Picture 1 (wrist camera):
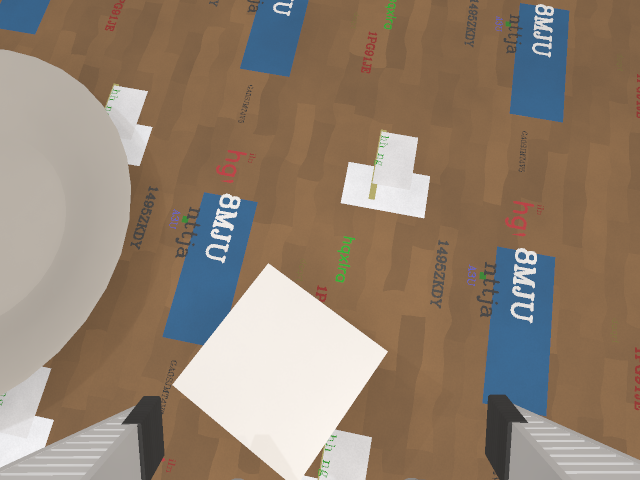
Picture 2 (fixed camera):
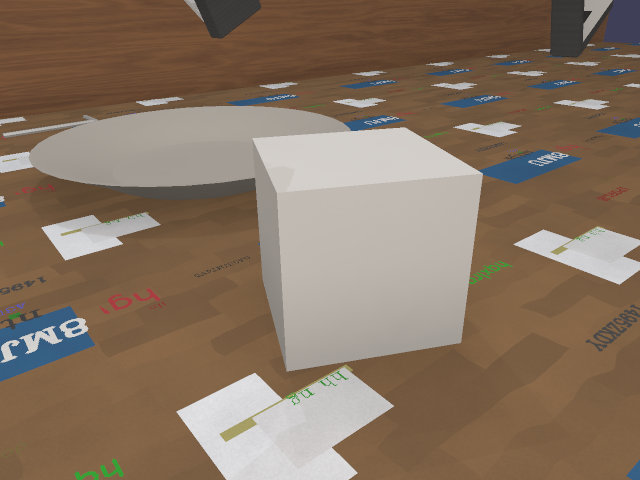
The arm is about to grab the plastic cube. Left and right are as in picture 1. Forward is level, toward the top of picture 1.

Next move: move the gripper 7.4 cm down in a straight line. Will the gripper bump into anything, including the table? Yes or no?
Yes
